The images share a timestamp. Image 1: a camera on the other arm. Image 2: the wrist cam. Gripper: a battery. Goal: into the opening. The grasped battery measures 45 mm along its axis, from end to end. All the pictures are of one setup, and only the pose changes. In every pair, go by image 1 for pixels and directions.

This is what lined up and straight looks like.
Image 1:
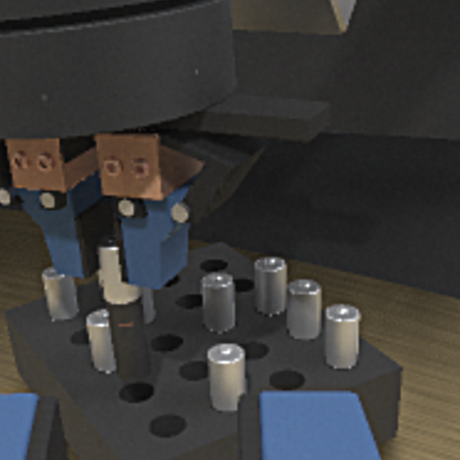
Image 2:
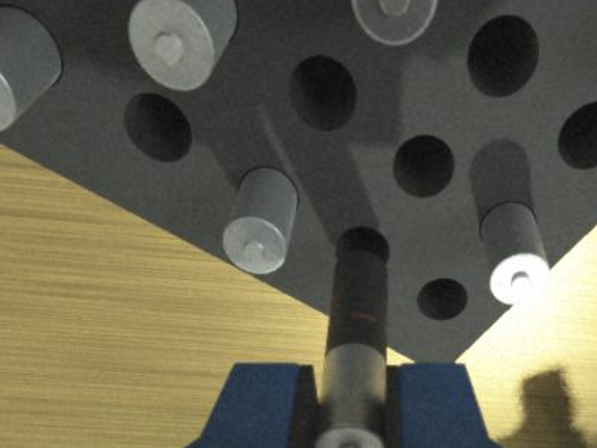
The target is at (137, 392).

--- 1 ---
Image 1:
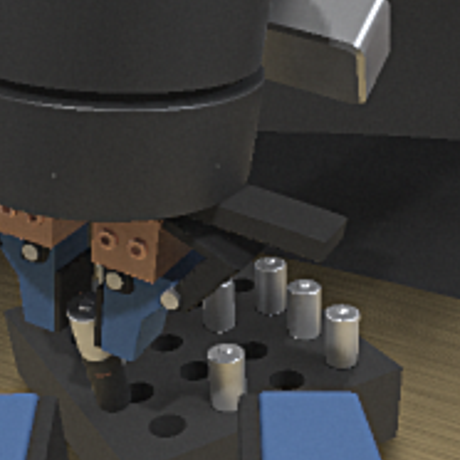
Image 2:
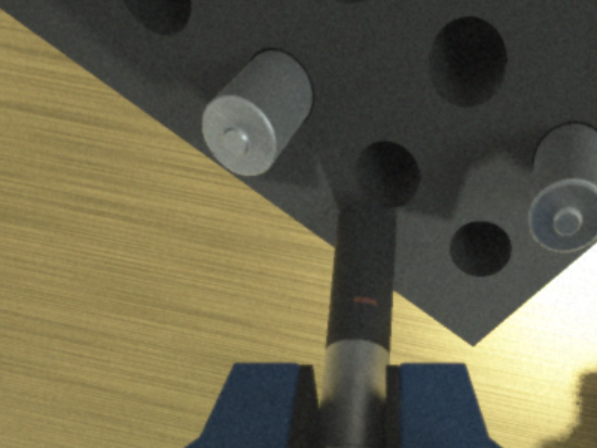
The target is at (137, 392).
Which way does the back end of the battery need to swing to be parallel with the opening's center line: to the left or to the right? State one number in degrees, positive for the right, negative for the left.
+4
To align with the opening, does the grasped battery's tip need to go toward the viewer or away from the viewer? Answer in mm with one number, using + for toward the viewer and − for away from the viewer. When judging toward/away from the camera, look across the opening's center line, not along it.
-4.2
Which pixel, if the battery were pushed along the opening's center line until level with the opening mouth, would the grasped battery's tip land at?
(115, 403)

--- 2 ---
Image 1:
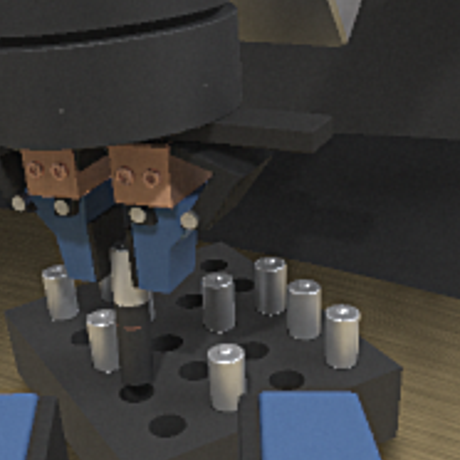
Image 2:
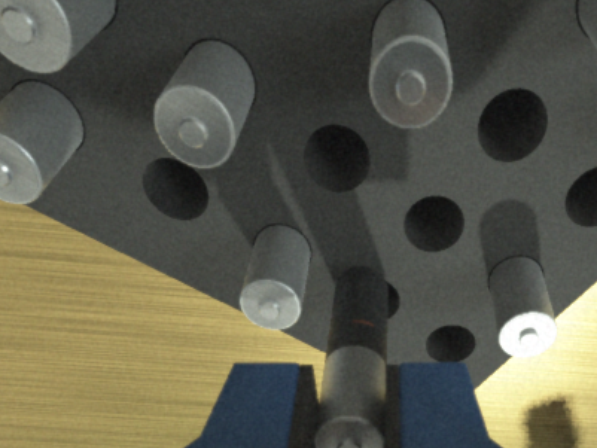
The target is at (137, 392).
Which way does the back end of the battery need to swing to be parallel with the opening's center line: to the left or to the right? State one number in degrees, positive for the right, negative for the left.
-3
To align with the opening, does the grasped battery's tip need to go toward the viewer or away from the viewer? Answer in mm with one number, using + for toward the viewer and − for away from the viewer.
+4.7
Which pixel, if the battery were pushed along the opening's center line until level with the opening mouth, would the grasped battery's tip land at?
(138, 383)

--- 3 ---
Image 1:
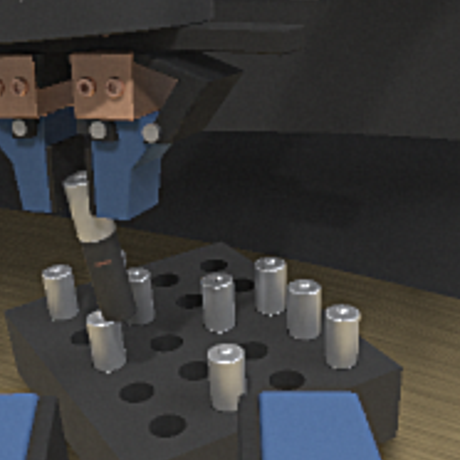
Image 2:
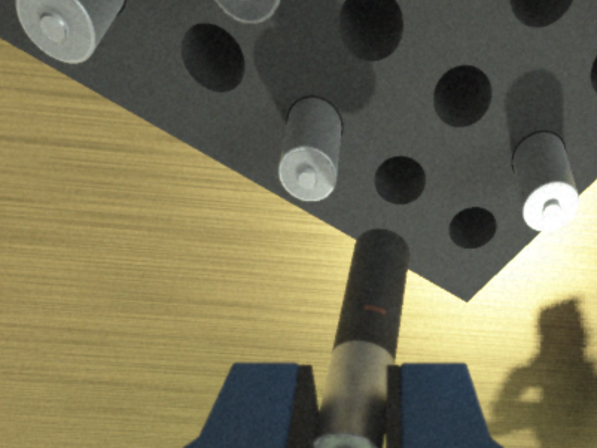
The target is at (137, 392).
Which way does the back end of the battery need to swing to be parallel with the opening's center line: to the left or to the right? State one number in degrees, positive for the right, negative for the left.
+7
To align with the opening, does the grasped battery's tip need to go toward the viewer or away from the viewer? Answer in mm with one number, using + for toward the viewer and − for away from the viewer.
+3.8
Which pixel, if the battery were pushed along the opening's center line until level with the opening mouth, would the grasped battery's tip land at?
(130, 386)
